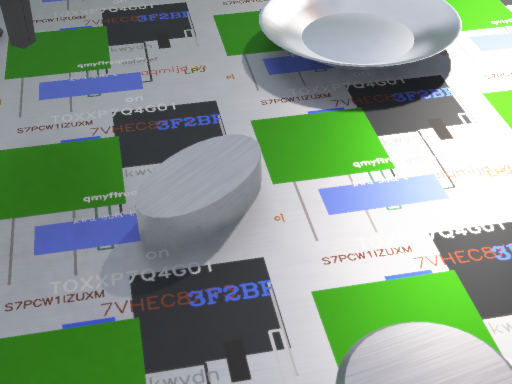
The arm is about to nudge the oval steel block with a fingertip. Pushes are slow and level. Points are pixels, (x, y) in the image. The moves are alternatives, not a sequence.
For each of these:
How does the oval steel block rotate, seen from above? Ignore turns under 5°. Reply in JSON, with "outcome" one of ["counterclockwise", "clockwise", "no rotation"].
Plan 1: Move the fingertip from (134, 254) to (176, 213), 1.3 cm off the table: {"outcome": "no rotation"}
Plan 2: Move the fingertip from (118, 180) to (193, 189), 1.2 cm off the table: {"outcome": "no rotation"}
